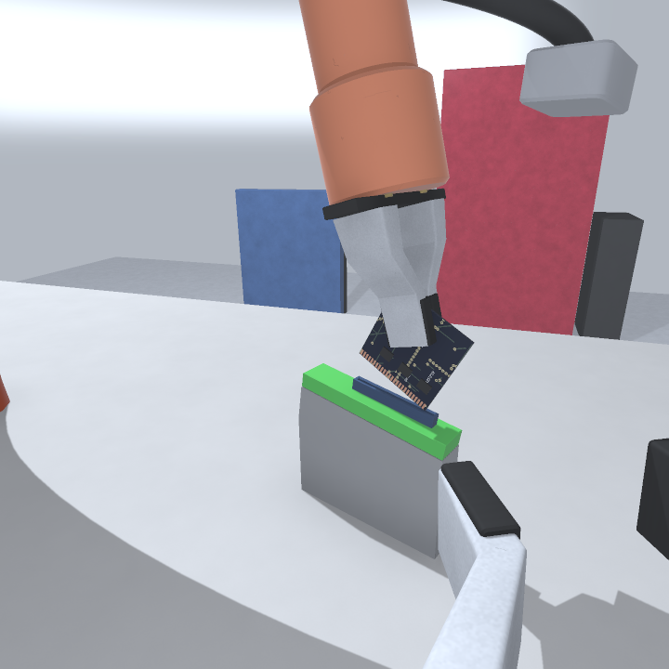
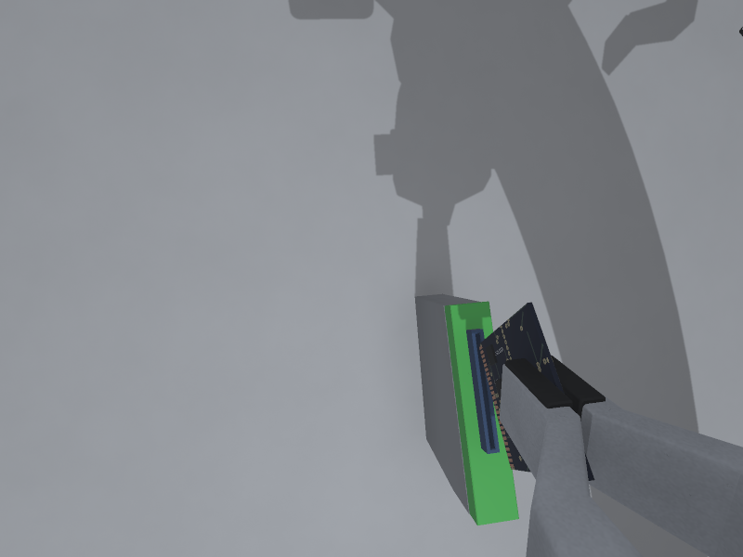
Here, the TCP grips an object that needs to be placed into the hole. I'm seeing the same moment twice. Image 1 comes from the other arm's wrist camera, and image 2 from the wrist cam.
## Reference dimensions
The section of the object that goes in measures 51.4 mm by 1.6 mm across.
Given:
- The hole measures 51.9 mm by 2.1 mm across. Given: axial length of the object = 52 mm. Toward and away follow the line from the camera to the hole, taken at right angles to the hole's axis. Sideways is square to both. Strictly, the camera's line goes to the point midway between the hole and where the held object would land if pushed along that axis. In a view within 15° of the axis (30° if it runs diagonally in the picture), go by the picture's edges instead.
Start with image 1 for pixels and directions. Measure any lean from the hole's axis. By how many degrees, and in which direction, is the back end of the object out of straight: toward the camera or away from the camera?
8°, toward the camera
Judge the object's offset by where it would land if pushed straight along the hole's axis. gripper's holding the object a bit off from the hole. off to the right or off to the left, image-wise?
to the left
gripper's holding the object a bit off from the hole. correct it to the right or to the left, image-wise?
to the right
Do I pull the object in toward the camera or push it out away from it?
Pull it in toward the camera, 1.4 mm.
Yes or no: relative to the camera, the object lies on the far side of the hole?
Yes
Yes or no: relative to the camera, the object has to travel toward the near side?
Yes
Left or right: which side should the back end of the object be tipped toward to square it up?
Left
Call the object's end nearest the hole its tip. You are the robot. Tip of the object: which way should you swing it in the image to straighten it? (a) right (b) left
a
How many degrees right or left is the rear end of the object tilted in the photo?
17° right.
